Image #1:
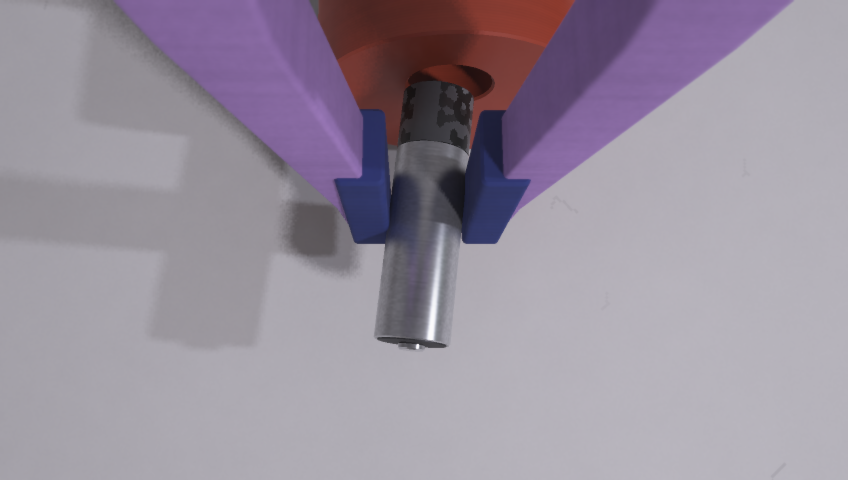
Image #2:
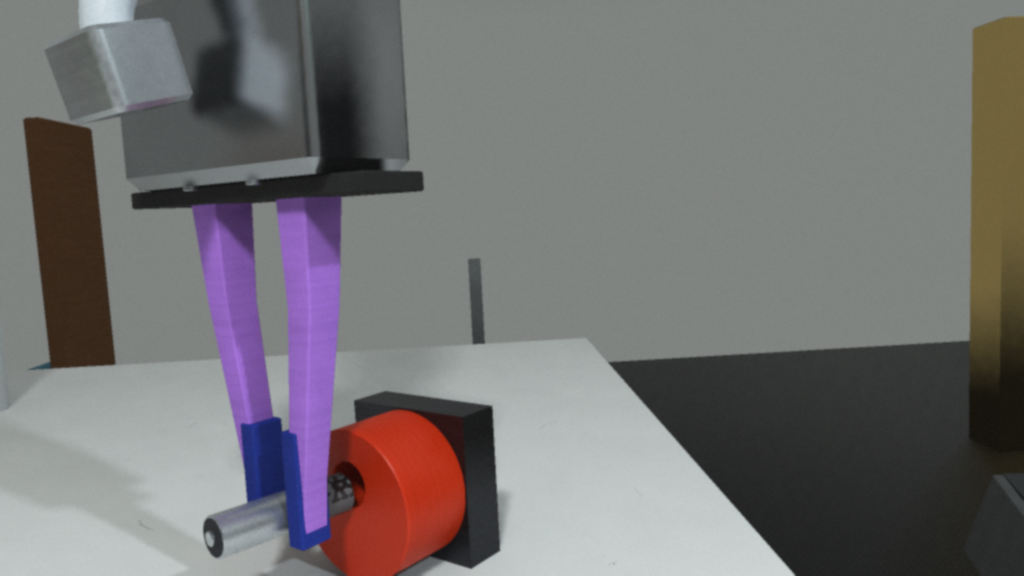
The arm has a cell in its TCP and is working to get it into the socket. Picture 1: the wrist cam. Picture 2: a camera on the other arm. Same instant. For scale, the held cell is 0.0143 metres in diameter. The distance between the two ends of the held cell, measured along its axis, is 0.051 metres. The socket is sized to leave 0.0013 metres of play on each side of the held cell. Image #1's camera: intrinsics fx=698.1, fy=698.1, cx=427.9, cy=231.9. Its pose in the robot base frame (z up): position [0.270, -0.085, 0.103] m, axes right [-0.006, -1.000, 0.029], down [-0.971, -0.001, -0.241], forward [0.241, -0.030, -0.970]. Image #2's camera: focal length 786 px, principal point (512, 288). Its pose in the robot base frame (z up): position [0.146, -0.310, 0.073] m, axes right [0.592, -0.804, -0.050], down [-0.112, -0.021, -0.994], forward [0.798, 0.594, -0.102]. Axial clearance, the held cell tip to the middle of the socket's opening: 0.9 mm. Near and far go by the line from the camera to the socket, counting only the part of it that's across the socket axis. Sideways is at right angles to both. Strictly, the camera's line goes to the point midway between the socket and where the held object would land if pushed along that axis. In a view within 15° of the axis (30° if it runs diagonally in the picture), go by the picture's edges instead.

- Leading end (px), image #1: (439, 95)
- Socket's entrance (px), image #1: (449, 85)
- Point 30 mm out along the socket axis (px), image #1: (452, 232)
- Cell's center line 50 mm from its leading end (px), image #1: (411, 343)
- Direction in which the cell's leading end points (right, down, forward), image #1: [0.10, -0.96, 0.25]
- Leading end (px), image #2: (343, 491)
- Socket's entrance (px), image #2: (348, 484)
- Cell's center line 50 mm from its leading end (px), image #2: (212, 537)
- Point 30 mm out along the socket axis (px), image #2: (280, 512)
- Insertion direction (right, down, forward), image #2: [0.59, -0.11, 0.80]
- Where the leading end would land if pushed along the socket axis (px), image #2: (345, 491)
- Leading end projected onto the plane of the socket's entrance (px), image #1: (439, 91)
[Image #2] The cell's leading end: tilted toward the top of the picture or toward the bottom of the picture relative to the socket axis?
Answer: Down
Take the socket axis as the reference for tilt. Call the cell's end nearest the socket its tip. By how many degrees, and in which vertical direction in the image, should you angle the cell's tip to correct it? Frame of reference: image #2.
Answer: 3° up
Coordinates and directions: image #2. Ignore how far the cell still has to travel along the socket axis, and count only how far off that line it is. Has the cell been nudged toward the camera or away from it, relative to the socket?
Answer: Away from it
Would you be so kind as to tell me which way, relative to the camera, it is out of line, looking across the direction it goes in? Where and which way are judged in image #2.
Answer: Away from the camera
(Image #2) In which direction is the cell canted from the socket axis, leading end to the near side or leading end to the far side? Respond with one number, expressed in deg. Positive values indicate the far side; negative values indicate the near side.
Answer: -6
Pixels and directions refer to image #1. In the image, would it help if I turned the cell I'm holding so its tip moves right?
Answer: No
